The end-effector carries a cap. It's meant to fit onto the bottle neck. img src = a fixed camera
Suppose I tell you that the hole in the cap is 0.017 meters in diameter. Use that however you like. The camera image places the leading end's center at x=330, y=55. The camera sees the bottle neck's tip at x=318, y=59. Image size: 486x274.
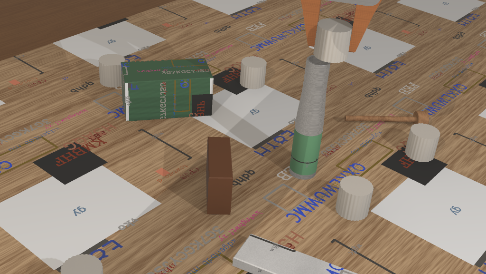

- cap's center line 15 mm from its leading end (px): x=333, y=34
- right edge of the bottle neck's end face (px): x=330, y=61
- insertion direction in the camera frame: [-0.07, 0.83, 0.55]
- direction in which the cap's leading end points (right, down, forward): [-0.07, 0.83, 0.55]
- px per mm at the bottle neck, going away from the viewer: 0.7
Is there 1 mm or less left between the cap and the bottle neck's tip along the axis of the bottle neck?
no
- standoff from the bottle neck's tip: 4.8 mm
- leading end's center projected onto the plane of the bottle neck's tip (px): x=329, y=61
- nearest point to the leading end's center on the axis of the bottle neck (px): x=319, y=53
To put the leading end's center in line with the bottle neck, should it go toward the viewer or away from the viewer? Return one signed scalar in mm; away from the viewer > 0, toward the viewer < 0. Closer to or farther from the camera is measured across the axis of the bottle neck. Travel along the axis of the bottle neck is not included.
0.2
